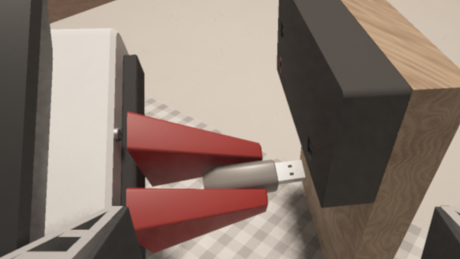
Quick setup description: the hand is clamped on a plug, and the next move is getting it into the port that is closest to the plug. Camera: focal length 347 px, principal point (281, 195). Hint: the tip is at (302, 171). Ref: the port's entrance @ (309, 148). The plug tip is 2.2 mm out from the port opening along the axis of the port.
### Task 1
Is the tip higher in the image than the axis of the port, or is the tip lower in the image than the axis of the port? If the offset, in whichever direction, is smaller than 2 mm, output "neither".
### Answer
Lower
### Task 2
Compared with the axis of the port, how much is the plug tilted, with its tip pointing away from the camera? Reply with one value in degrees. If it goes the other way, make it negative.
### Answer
4
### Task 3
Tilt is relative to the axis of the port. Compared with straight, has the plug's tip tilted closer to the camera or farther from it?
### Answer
Farther from the camera.
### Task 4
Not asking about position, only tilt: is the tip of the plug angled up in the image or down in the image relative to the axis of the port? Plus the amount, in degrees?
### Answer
Up, 3 deg
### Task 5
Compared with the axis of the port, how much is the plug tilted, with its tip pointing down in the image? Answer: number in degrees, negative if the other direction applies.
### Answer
-3
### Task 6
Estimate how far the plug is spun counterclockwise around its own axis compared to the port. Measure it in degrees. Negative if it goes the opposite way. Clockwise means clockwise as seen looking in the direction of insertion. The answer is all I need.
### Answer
-24
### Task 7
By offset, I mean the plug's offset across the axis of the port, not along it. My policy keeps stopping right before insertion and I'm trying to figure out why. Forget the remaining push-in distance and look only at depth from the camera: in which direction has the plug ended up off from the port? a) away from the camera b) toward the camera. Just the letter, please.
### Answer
a
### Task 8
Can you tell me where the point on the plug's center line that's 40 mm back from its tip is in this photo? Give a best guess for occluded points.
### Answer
(207, 184)
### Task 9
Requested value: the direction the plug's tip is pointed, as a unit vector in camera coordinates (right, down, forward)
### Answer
[0.97, -0.14, 0.20]
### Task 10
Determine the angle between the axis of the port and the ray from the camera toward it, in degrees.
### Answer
77 deg
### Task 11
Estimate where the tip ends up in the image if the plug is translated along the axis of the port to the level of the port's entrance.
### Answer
(307, 171)
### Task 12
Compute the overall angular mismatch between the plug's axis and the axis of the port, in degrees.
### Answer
5 deg
